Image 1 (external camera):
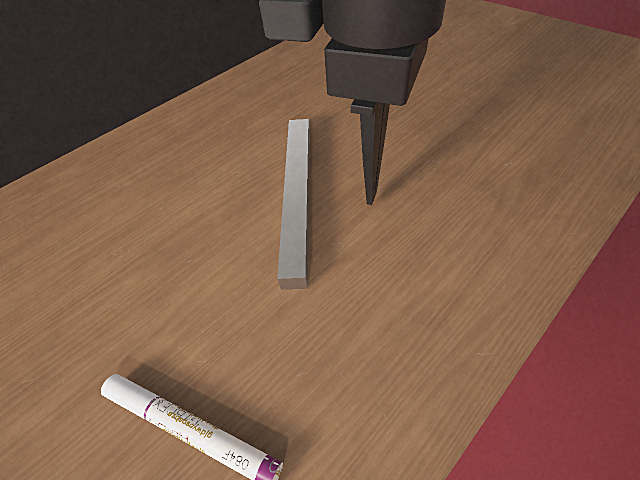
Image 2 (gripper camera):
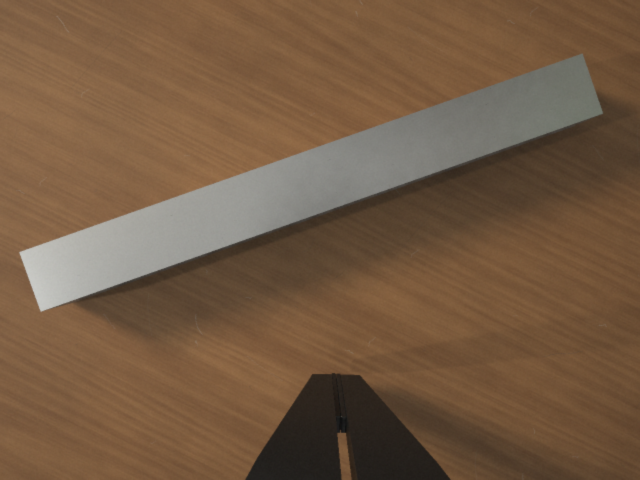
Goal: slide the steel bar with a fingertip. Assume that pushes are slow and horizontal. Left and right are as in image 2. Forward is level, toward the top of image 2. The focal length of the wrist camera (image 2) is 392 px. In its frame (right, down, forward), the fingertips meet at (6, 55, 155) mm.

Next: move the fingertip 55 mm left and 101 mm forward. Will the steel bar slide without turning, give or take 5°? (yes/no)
no
